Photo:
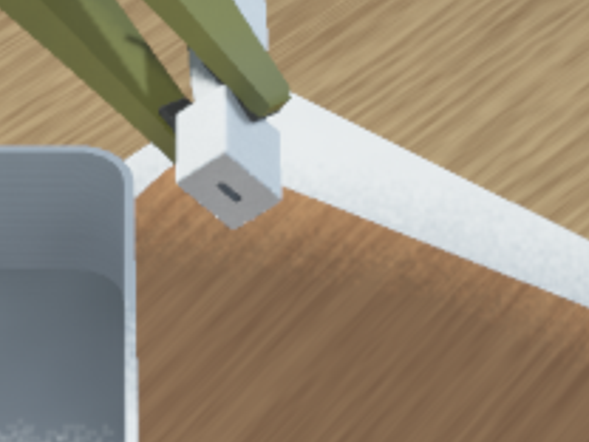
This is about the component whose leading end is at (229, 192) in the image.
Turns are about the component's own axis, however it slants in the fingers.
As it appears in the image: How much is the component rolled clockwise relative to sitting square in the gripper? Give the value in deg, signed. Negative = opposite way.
14

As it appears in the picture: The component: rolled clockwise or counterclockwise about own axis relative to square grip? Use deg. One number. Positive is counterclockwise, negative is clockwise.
-14
